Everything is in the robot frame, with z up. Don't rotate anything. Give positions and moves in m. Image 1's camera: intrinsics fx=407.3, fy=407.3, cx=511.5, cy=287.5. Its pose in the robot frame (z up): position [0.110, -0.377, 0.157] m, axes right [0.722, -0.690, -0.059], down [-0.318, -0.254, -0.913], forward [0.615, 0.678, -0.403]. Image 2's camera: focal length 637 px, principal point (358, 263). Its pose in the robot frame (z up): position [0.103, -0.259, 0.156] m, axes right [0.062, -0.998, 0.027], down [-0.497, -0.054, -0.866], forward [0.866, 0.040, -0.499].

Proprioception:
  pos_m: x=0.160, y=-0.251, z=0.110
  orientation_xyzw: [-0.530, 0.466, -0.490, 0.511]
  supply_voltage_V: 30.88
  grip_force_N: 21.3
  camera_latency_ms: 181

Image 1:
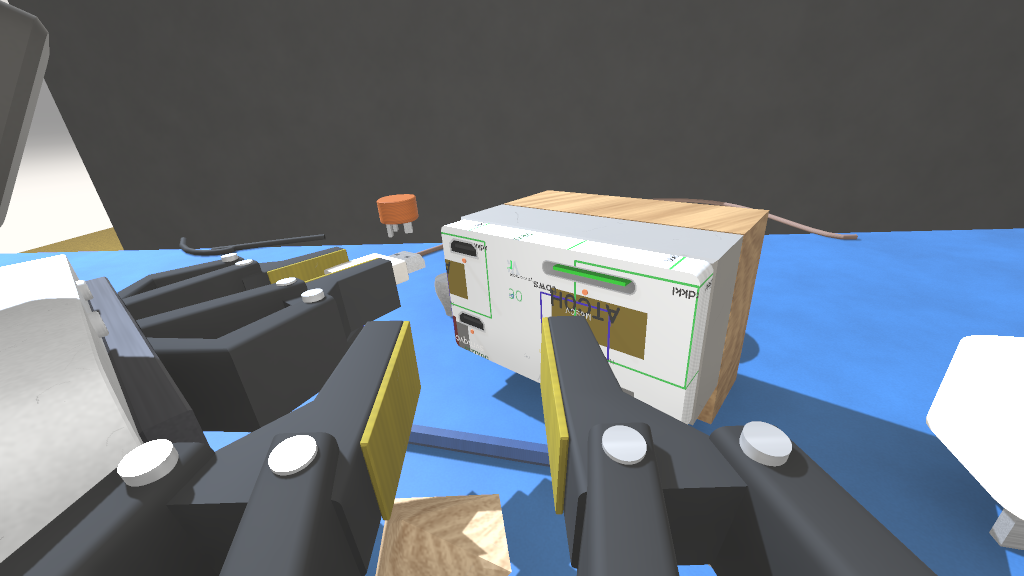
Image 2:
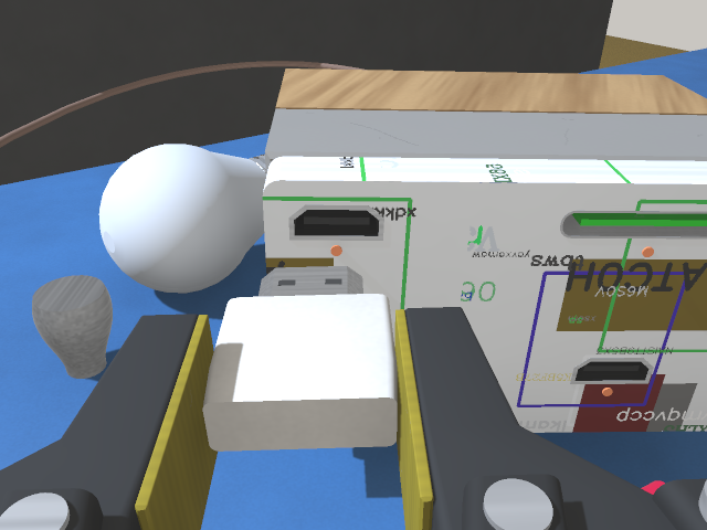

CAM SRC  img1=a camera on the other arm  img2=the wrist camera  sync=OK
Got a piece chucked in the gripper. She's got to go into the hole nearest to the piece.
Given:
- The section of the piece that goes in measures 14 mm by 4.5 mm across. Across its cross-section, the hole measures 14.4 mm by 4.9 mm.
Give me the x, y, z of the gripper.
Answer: x=0.160, y=-0.251, z=0.110

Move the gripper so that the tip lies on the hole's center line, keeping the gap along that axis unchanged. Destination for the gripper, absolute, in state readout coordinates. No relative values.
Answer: x=0.160, y=-0.255, z=0.108
